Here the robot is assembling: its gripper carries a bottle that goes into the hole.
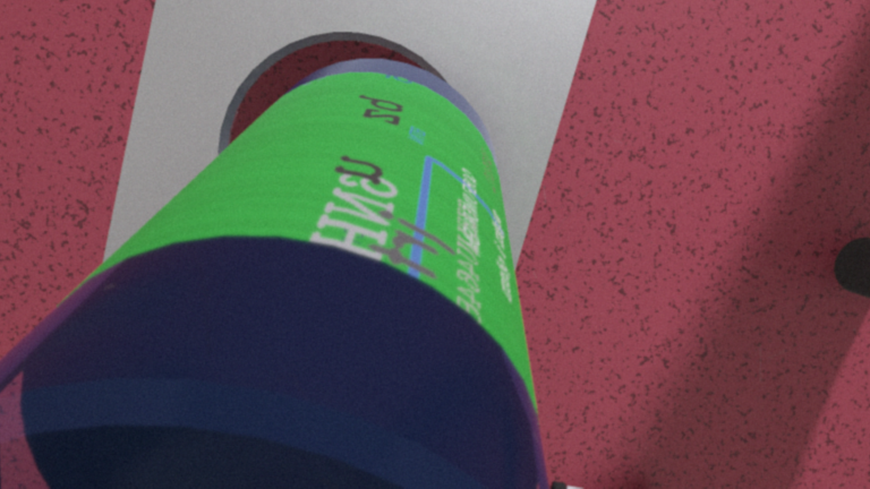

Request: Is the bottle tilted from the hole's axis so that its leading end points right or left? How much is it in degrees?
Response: 3 deg right

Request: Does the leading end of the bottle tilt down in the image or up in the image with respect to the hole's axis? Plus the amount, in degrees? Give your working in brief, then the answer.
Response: Leading end at (378, 175)
50 mm back along its center line: (341, 287)
If it were straight, that would be at (353, 214)
The difference has a component of 76.1 px down in the image
At about 5.68 px/mm, that's 76.1 / 5.68 = 13.4 mm
Its back end leans asin(13.4 / 50) = 16° that way, so its leading end points up in the image
Final answer: 16 deg up

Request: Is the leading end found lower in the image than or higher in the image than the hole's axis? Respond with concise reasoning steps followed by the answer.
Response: Leading end at (378, 175), hole at (347, 162)
Gap along the axis ≈ 10.8 mm
Pushed straight in, it lands at (381, 170)
Its miss has a component of 8.0 px down in the image
Scale that way ≈ 3.65 px/mm
Offset = 8.0 / 3.65 = 2.2 mm
Final answer: Lower

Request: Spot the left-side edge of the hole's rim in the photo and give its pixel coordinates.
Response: (225, 163)

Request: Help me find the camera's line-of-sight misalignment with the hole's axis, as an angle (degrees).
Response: 10

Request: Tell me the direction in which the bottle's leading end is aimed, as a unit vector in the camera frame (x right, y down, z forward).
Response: [0.02, -0.40, 0.91]

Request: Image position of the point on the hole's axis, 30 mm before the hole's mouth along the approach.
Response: (329, 177)

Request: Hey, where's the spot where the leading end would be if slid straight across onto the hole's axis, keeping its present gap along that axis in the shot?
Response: (341, 167)
